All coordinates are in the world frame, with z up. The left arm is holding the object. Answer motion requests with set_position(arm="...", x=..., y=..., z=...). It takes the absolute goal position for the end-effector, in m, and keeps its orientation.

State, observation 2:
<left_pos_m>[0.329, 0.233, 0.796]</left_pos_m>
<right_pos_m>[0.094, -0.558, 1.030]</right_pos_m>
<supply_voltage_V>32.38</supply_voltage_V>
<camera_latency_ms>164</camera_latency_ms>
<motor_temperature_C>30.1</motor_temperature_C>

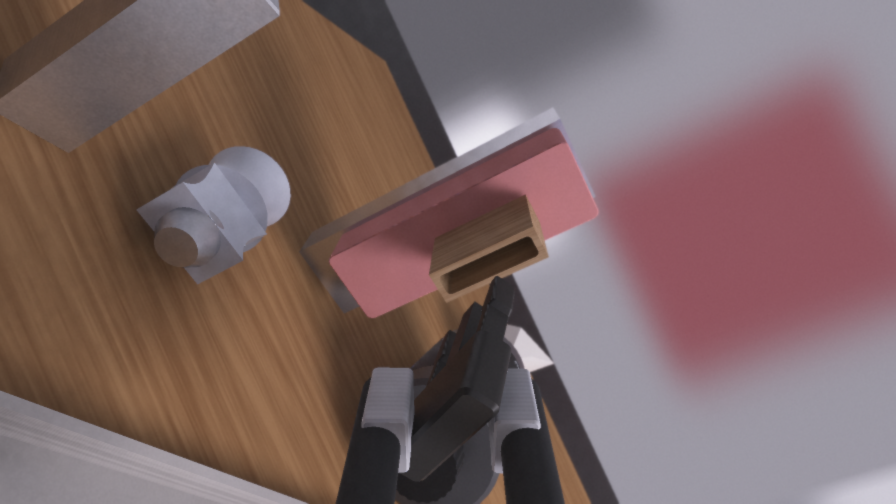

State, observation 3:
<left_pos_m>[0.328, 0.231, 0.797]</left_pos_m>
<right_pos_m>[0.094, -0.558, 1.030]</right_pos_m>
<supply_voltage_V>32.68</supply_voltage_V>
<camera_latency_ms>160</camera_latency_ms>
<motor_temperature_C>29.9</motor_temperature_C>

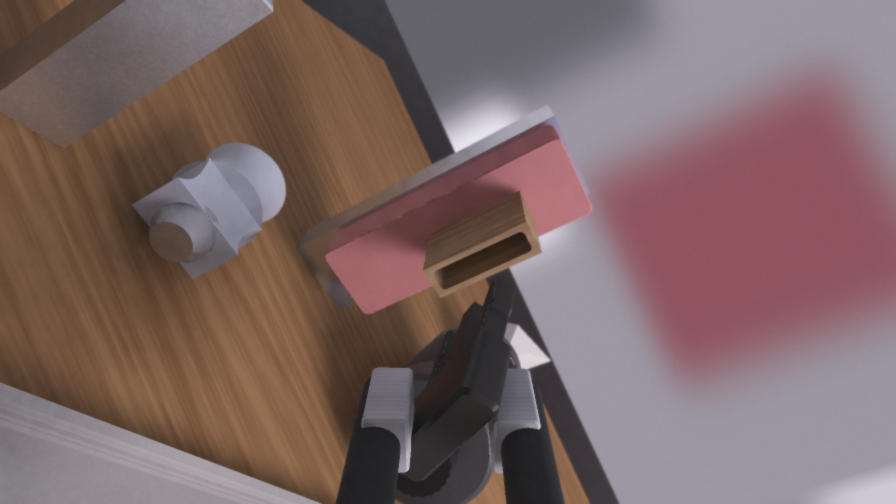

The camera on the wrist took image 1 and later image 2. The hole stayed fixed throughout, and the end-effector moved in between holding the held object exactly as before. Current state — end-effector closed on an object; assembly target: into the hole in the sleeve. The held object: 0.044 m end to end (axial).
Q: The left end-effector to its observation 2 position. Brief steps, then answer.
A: Now at [0.328, 0.231, 0.797]
Move by [0.001, 0.002, -0.001]
x: 0.328 + 0.001 = 0.329
y: 0.231 + 0.002 = 0.233
z: 0.797 - 0.001 = 0.796
Answer: set_position(arm="left", x=0.329, y=0.233, z=0.796)
